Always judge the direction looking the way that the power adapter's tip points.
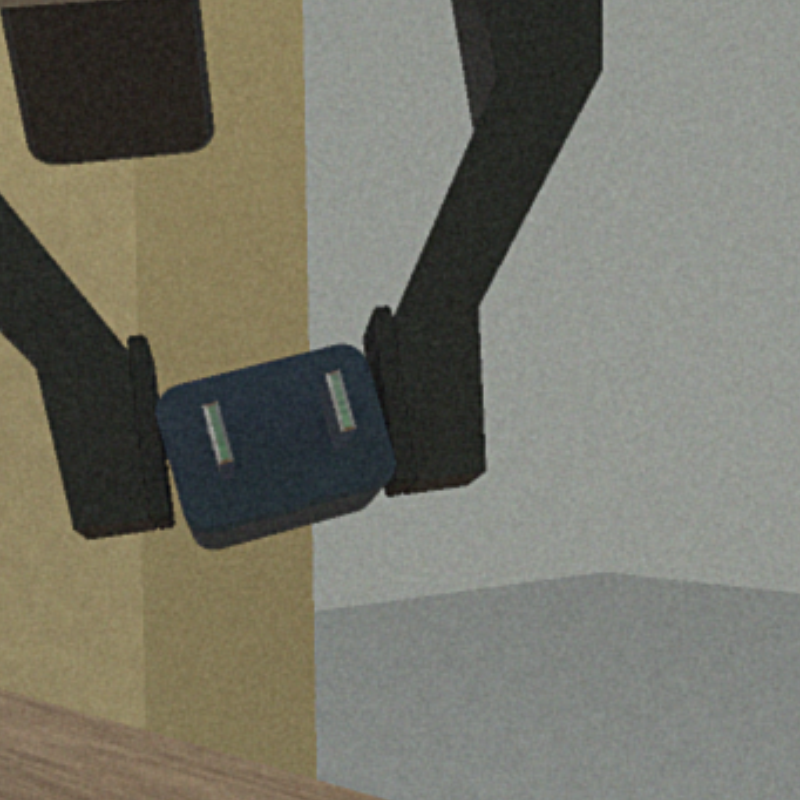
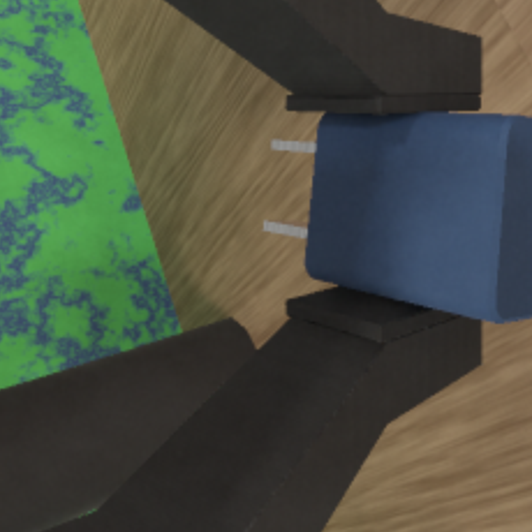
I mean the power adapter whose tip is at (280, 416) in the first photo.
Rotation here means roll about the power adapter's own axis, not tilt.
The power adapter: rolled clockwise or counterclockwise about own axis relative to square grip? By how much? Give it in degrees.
7 deg clockwise
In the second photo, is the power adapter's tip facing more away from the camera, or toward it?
Away
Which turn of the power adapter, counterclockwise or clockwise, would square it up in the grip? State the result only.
Counterclockwise
